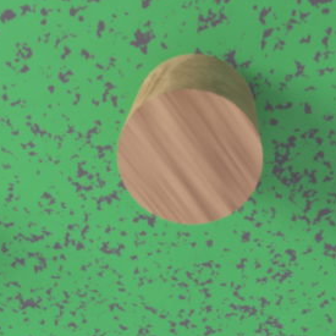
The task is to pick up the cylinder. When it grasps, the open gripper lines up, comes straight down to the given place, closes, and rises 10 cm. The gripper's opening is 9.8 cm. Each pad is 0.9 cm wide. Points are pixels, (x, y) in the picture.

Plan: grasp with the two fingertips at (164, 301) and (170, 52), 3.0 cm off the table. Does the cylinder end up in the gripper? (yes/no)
yes
